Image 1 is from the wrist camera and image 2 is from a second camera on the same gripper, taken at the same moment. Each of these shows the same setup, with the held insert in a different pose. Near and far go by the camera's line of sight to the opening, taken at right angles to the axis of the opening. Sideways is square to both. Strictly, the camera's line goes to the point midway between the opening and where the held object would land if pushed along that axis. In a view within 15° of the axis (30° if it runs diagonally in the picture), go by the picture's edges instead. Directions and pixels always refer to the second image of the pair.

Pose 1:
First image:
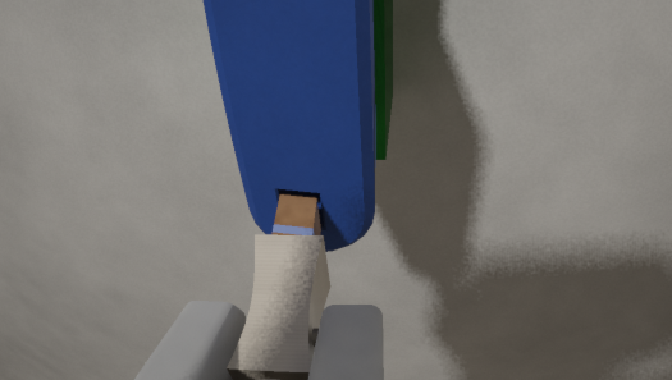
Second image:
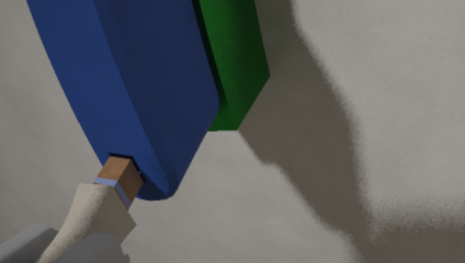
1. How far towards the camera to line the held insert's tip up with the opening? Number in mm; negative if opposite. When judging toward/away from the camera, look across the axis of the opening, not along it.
0.0
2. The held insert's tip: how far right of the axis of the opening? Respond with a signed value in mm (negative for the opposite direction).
0.0
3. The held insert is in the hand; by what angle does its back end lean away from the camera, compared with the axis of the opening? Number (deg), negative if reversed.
0

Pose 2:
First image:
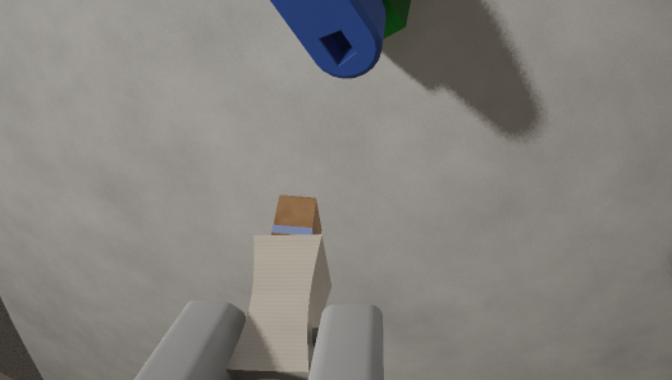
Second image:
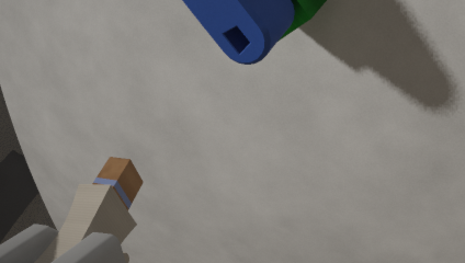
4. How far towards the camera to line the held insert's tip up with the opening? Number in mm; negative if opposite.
-2.7
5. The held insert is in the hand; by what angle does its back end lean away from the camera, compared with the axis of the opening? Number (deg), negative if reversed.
0

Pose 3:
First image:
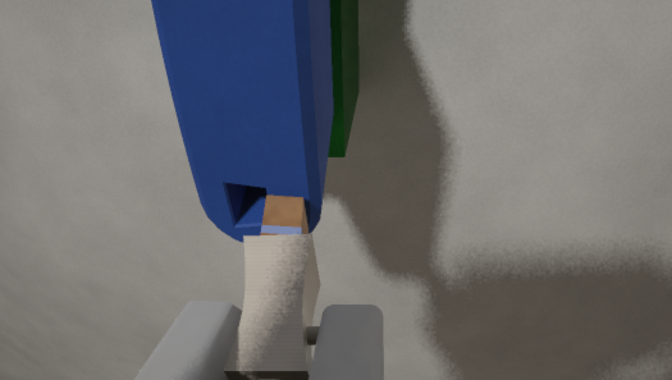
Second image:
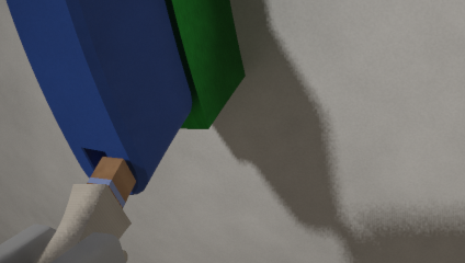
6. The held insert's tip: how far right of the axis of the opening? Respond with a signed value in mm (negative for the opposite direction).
+4.3
